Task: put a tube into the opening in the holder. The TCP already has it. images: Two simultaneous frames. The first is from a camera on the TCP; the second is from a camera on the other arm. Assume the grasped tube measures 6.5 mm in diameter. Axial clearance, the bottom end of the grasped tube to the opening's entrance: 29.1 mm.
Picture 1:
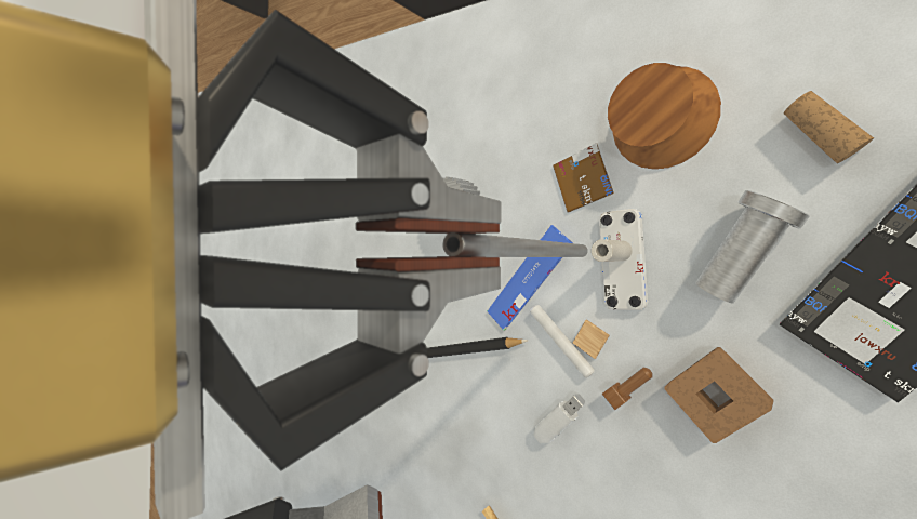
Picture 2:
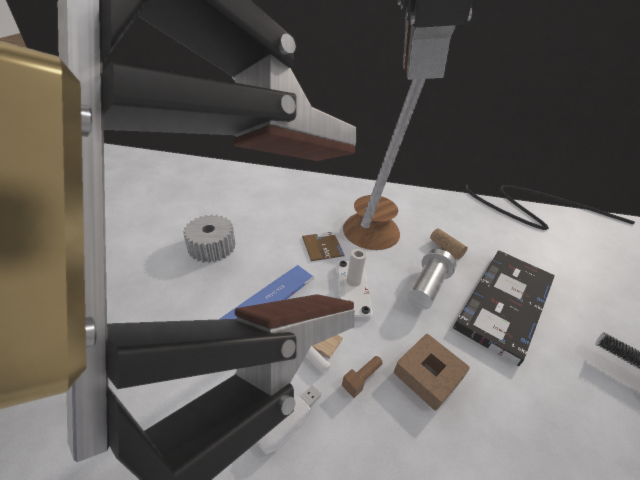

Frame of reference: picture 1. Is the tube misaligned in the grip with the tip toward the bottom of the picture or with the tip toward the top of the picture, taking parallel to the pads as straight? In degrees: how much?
down, 1°
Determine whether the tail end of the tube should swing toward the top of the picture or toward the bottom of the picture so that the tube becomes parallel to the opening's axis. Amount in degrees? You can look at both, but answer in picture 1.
down, 1°
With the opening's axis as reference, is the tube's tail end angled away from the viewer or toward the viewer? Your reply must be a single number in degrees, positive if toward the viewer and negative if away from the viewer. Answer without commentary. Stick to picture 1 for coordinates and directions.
8
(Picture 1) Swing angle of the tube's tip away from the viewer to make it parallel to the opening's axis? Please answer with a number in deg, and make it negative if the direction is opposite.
-8
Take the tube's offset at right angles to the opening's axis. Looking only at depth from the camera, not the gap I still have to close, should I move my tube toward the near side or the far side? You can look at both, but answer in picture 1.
Toward the far side.
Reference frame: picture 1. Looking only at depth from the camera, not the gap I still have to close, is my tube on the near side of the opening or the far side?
It's on the near side.
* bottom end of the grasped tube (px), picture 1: [581, 250]
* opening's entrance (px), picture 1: [601, 250]
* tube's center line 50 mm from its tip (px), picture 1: [546, 249]
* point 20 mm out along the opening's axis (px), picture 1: [586, 250]
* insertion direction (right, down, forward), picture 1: [0.64, -0.01, 0.77]
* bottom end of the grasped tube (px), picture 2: [365, 225]
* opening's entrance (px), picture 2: [358, 253]
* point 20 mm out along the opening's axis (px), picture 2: [362, 234]
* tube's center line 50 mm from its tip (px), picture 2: [387, 165]
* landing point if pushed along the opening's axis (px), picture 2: [359, 253]
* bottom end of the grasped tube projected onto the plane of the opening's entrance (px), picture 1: [603, 250]
